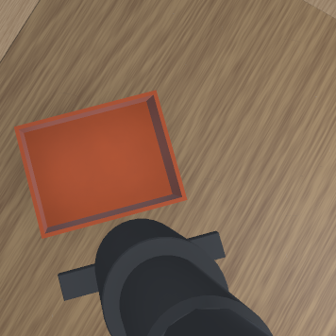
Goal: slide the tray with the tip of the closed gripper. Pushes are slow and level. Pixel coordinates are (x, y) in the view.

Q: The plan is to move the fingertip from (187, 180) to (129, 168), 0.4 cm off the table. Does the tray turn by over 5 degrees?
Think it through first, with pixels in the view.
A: In the view, it goes mostly left.
The center of mass is at (98, 163).
The push's line passes through the center of mass.
Pushing left, through the center of mass, slides it with almost no turn.
Answer: No.
